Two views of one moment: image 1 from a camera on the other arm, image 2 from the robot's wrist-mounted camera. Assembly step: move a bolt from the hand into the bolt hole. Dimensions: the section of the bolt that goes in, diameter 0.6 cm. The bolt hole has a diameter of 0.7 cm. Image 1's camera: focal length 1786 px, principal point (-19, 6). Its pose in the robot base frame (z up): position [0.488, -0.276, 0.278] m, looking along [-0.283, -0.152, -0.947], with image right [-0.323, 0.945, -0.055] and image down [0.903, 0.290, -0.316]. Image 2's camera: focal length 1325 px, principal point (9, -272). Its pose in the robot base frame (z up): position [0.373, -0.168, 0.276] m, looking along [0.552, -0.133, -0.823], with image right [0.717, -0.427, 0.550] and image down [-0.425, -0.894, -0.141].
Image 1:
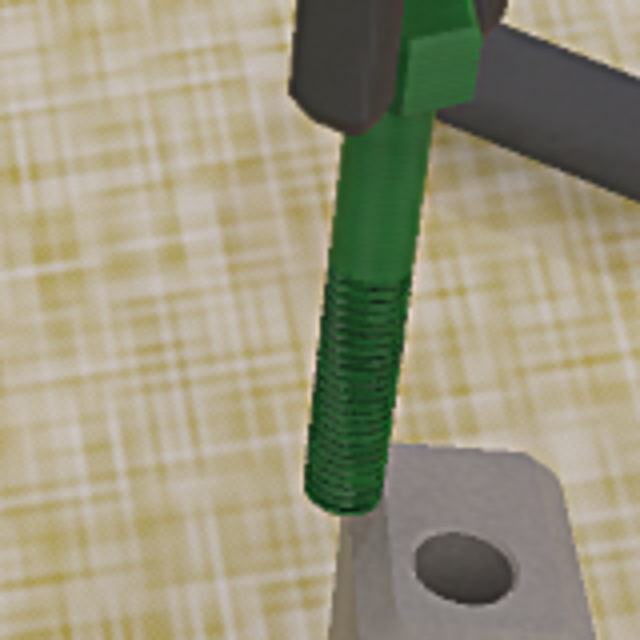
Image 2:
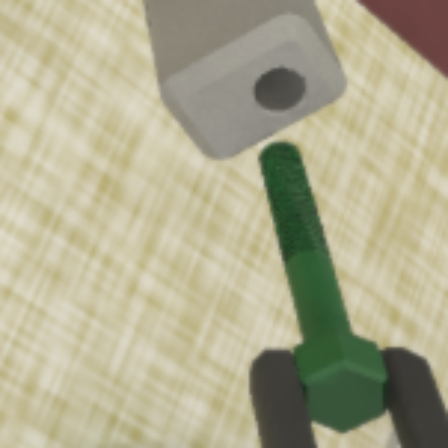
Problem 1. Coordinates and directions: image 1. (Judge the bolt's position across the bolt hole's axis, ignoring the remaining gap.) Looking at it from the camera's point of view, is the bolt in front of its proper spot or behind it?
behind

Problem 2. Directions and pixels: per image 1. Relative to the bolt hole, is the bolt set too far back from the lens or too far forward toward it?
Too far back from the lens, 3.7 mm.

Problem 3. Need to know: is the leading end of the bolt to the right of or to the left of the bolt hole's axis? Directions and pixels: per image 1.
left

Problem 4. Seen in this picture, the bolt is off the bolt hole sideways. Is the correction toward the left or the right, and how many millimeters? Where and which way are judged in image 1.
Toward the right, 9.1 mm

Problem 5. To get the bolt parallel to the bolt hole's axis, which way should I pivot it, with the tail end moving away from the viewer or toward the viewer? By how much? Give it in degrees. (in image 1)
toward, 1°

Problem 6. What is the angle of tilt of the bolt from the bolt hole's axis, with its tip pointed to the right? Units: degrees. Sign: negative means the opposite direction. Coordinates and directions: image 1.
-1
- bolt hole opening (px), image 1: (463, 563)
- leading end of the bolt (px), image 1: (342, 490)
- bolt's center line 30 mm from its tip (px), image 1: (386, 143)
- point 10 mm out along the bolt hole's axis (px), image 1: (480, 456)
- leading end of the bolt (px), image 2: (279, 157)
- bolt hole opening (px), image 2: (279, 91)
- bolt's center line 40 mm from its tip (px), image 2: (344, 399)
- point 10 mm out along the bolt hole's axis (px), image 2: (295, 139)
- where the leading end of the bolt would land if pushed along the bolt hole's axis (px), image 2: (278, 151)
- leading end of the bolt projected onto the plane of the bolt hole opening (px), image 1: (340, 502)
